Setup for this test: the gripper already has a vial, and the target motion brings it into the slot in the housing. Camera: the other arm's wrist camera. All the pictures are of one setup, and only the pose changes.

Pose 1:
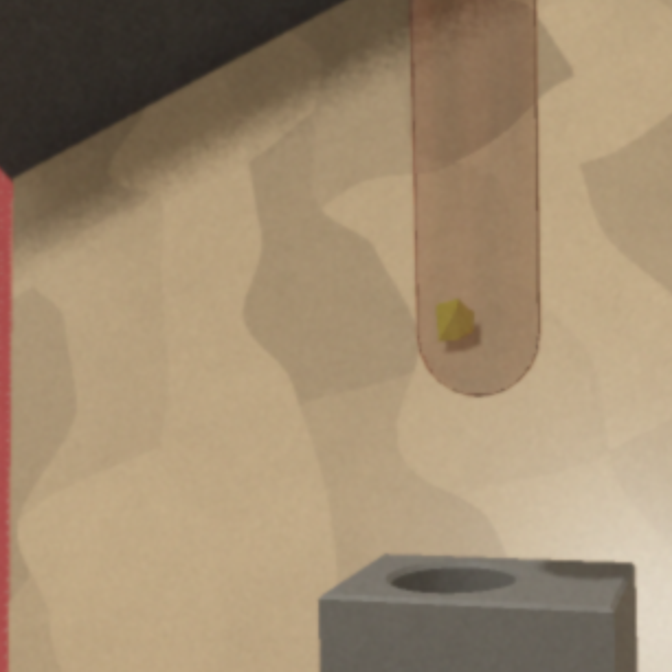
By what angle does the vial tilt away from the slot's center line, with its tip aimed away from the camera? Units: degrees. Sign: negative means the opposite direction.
3
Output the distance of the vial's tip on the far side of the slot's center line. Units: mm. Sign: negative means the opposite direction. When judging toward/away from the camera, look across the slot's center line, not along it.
-4.6
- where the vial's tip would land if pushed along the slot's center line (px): [484, 582]

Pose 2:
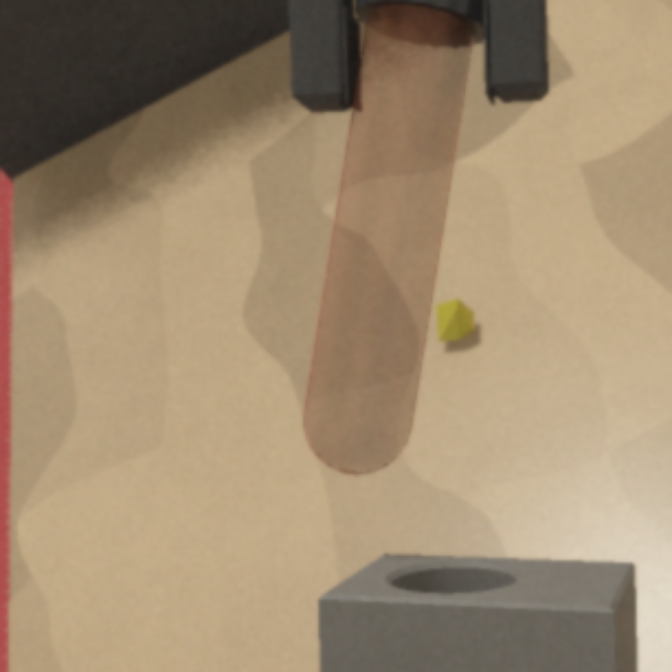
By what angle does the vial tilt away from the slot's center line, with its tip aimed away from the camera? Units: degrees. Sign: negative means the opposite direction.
-2
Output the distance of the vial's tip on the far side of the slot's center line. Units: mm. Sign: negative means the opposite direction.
17.3
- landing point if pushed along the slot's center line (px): [351, 556]

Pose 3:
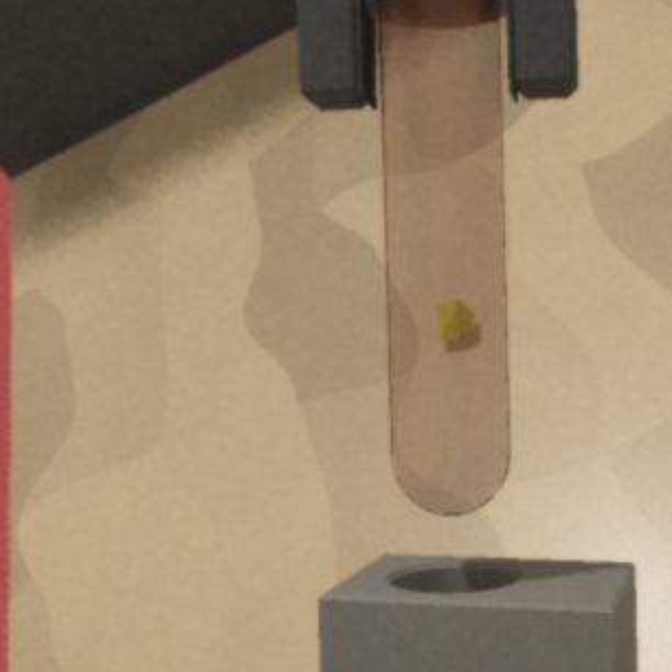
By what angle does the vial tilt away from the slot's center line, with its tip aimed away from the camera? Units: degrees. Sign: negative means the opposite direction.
0
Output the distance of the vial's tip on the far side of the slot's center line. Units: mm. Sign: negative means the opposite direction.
0.0
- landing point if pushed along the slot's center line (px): [453, 576]

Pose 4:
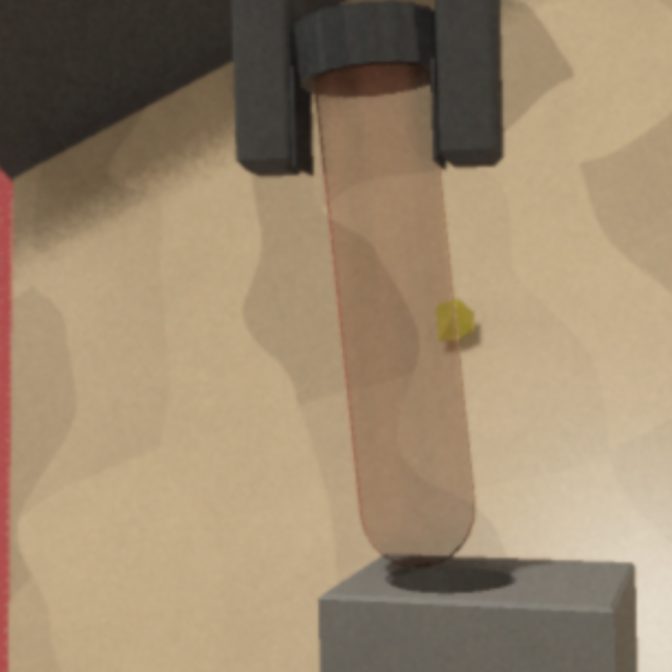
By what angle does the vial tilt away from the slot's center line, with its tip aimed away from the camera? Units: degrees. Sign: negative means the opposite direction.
-1
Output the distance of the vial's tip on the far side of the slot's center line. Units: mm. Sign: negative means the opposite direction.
5.5
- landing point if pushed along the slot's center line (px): [423, 569]

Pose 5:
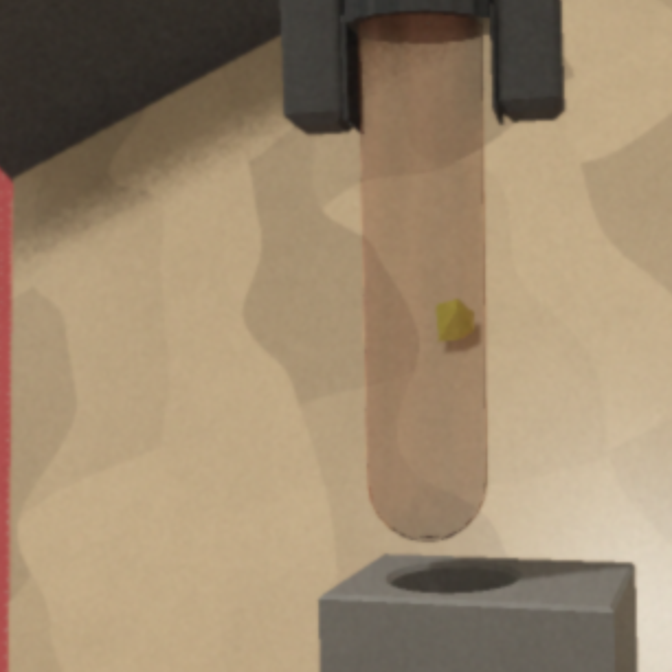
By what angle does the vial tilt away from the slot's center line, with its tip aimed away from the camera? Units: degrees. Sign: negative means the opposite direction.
3
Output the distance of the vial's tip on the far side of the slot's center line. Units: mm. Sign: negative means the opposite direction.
0.3
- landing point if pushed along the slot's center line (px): [429, 576]

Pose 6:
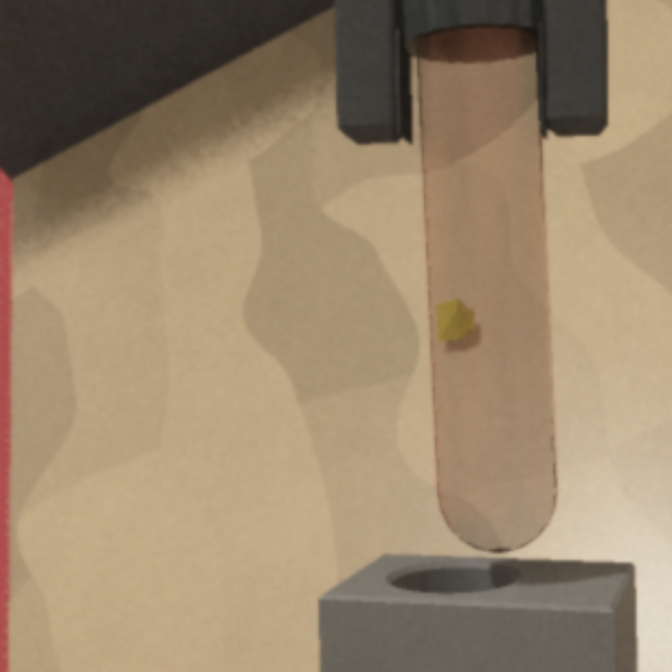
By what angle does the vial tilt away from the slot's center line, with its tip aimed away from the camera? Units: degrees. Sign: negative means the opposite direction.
0
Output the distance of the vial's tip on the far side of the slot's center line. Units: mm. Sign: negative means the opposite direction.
-0.6
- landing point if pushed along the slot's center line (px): [500, 576]

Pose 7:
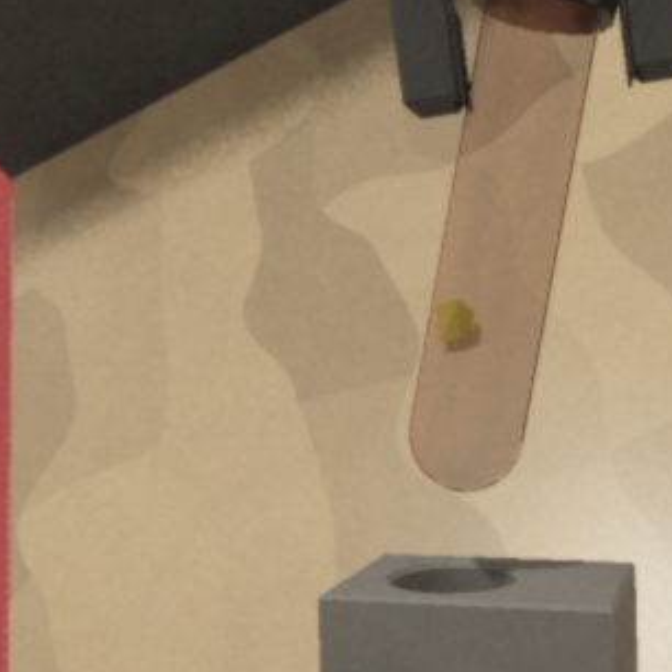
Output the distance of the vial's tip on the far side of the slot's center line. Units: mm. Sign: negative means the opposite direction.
7.0
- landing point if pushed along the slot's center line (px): [457, 566]

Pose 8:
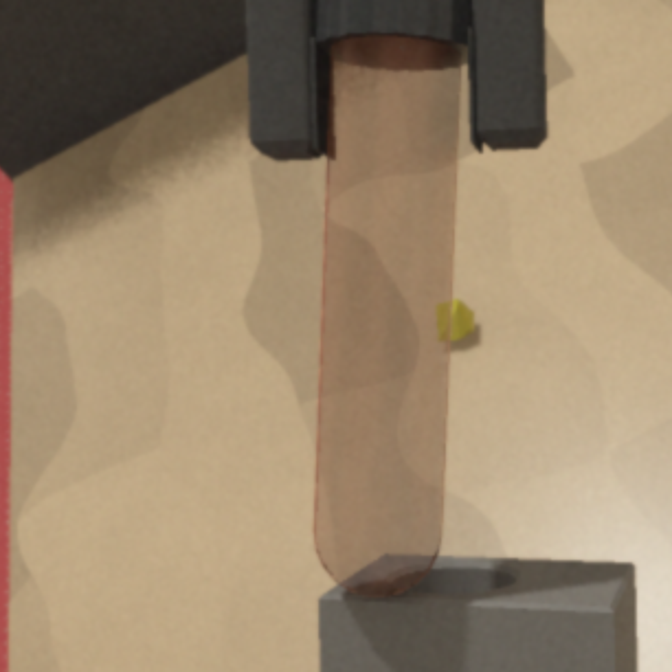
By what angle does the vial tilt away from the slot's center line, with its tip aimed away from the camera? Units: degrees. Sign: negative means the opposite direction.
1
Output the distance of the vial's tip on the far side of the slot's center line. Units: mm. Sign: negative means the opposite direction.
-10.5
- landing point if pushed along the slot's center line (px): [375, 596]
